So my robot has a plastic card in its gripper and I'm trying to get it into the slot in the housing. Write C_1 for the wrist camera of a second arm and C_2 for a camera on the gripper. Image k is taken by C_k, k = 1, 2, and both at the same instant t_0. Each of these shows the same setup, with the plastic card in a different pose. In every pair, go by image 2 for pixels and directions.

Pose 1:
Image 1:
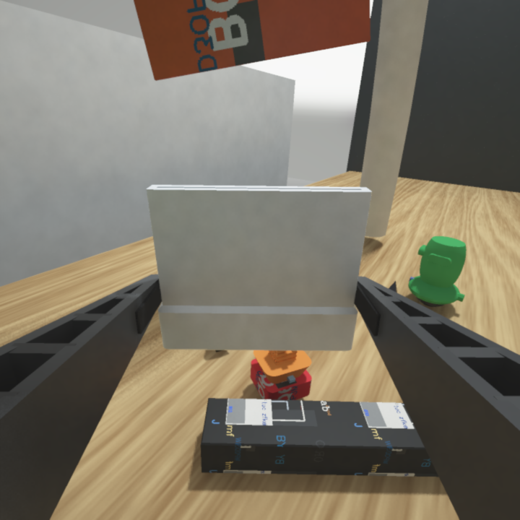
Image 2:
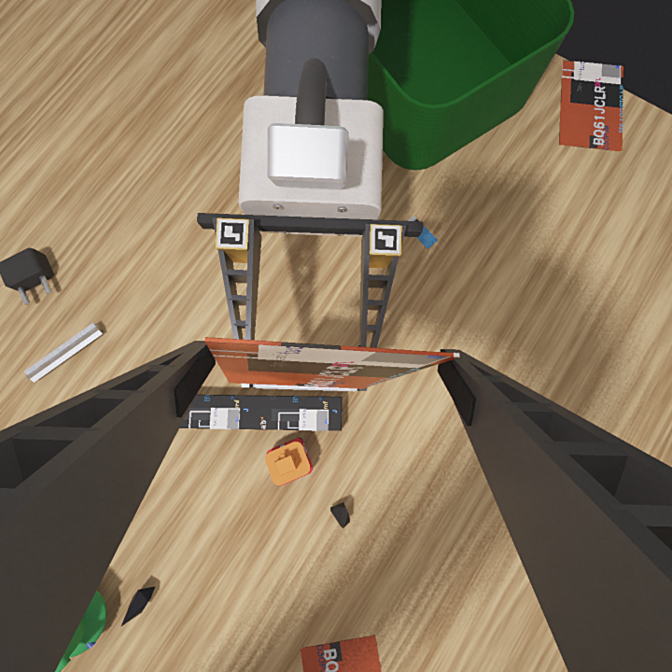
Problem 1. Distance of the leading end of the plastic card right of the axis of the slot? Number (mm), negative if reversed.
-0.1
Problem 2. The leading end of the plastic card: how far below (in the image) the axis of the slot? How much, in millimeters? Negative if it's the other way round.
7.7
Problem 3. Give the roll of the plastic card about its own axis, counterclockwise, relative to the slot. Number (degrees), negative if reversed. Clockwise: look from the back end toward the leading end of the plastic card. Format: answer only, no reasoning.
0

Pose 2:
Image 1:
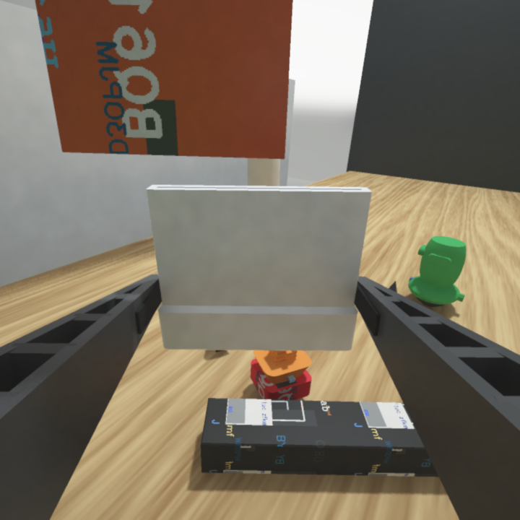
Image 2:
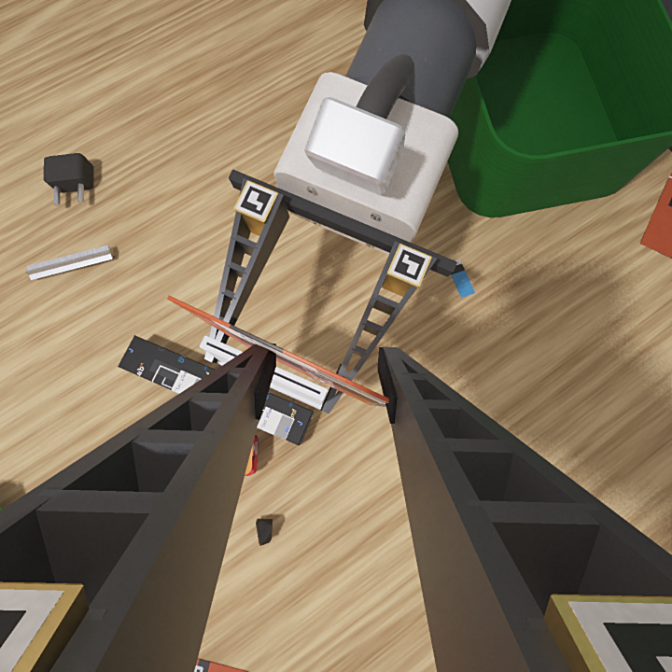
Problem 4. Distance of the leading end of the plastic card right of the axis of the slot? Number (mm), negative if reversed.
20.9
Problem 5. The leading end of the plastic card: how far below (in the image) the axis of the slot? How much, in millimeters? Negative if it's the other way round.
4.5
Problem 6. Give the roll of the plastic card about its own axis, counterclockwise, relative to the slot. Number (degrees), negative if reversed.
-2
